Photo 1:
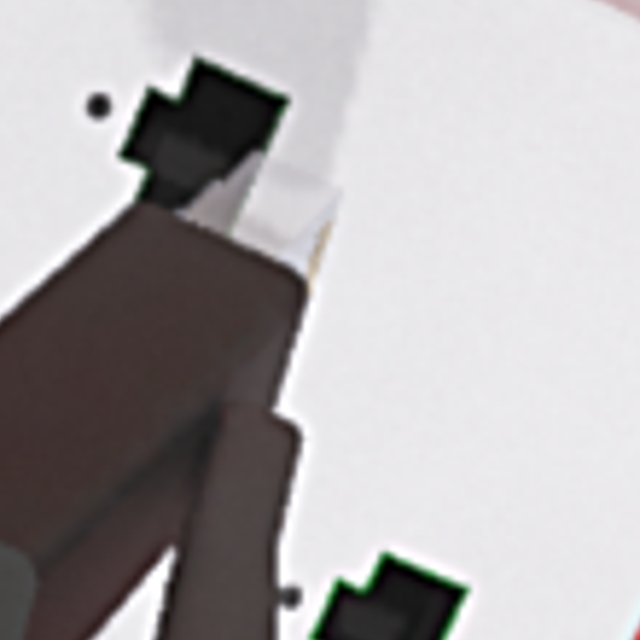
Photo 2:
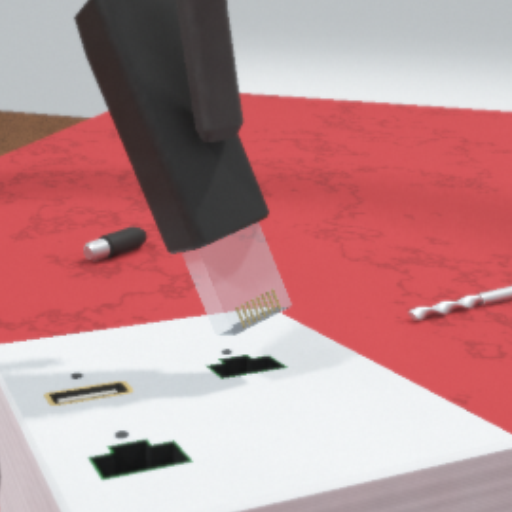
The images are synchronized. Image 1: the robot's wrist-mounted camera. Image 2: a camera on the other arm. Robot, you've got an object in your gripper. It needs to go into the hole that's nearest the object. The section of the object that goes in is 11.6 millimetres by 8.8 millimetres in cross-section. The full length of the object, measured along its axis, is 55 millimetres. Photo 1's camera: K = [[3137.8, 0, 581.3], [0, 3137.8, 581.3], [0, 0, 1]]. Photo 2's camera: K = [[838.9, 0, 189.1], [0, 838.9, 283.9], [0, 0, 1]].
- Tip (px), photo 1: (280, 241)
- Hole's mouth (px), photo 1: (208, 155)
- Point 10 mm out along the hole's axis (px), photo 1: (199, 182)
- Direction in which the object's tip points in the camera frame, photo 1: [0.28, -0.45, 0.85]
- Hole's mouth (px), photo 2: (246, 366)
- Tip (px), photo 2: (254, 321)
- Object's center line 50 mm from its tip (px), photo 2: (134, 27)
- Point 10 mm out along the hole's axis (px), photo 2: (245, 311)
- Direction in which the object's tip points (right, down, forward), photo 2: [0.38, 0.92, 0.12]
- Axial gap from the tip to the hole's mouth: 10.1 mm
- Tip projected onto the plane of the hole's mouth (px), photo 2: (255, 380)
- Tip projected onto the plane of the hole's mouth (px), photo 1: (285, 212)
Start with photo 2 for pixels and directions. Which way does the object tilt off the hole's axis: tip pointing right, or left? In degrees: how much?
Right, 21°
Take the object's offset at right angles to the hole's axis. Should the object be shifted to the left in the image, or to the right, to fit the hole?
It should be shifted to the left.
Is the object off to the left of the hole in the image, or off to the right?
It's off to the right.
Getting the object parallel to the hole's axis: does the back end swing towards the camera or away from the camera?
Towards
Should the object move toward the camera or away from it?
away
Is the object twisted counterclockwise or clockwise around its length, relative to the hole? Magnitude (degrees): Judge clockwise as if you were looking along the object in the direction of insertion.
Counterclockwise, 6°
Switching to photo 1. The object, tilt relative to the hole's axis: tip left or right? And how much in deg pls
Right, 19°
